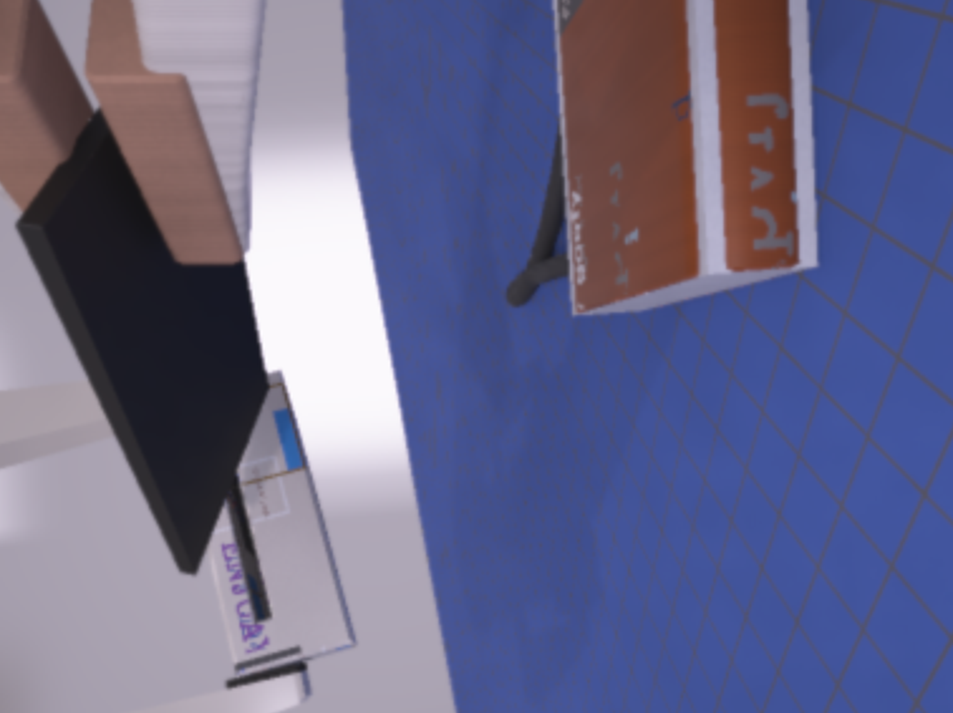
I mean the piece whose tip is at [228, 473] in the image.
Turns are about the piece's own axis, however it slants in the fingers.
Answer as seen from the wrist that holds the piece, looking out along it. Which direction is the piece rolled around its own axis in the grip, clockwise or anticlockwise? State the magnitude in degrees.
13.5 degrees clockwise
